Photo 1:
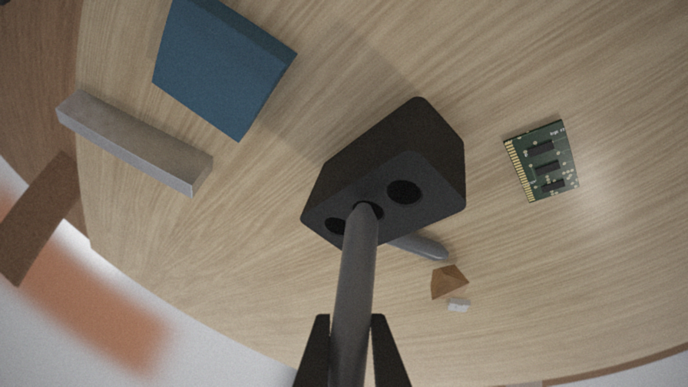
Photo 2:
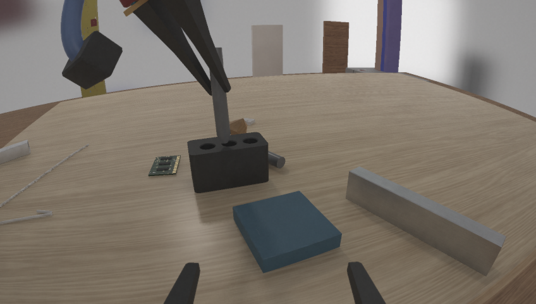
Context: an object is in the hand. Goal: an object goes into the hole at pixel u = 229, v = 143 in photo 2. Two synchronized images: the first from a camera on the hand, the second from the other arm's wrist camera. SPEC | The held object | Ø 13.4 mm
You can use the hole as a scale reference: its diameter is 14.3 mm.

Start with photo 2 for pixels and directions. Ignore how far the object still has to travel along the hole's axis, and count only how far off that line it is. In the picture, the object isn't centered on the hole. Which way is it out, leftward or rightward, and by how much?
Leftward, 4 mm
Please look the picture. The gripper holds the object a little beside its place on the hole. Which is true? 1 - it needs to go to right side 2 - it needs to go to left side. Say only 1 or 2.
1
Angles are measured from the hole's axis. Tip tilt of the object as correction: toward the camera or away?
As correction, the tip should be tilted 8° away from the camera.
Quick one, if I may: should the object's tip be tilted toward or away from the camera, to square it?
Away
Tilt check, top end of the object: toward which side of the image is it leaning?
Left
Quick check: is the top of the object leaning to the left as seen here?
Yes.
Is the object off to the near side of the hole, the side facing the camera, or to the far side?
near
